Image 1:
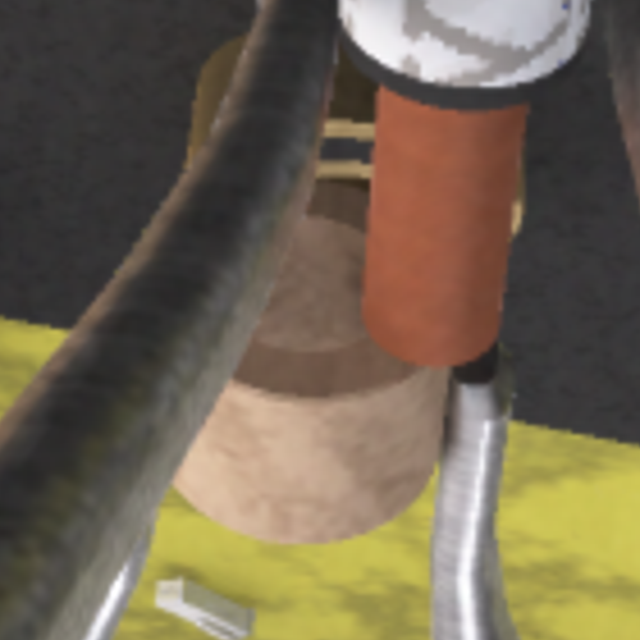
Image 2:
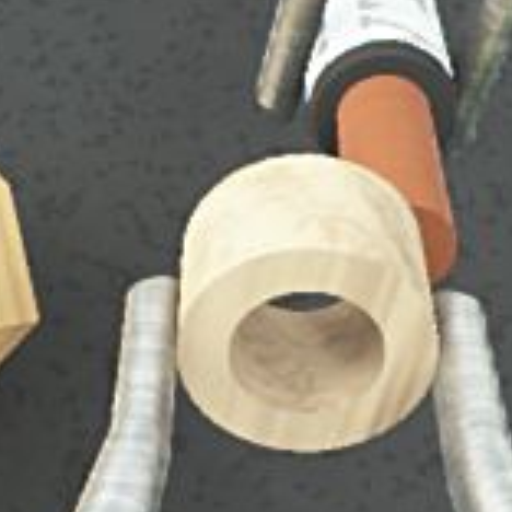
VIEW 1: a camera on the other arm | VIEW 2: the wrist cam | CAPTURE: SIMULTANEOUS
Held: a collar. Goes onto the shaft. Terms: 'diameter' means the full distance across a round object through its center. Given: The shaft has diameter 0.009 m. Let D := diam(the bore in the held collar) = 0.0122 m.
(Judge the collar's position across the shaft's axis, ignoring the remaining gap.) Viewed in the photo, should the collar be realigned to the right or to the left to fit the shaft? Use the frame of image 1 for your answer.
Right
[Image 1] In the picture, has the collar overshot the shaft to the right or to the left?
It has overshot to the left.
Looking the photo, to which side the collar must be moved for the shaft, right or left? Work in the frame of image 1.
Right
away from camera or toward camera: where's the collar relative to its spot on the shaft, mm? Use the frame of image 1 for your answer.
away from camera, 2 mm
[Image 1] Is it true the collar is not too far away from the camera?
No
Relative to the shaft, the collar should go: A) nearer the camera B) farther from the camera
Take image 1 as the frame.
A
